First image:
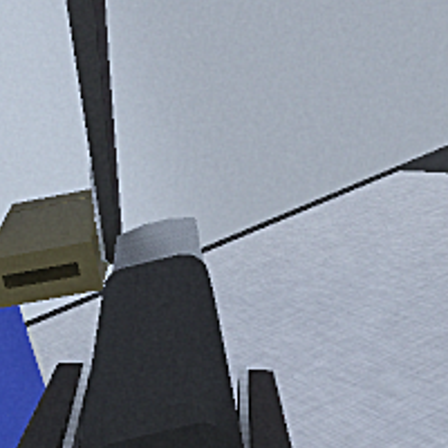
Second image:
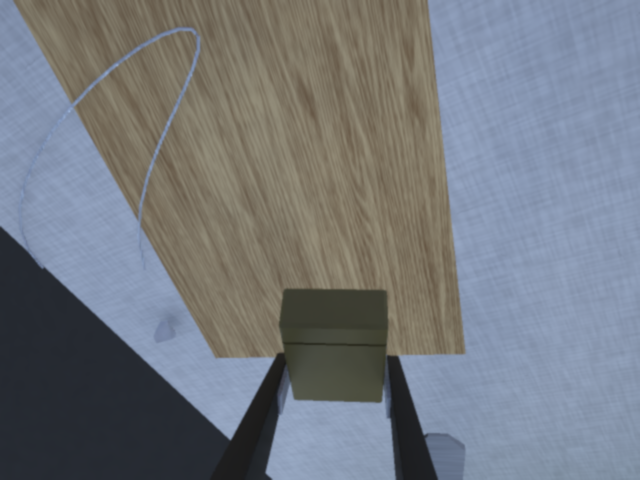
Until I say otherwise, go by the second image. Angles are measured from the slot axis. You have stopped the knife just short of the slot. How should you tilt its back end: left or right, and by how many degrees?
Left, 6.1°
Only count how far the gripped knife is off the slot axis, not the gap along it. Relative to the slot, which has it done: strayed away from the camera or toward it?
toward
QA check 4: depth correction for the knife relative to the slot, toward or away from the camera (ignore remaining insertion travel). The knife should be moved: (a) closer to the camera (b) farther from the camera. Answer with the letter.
b
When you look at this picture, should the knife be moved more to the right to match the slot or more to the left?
left
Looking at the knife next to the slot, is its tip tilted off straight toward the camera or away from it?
Its tip is tilted off away from the camera.
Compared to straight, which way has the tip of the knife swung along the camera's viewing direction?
Away from the camera
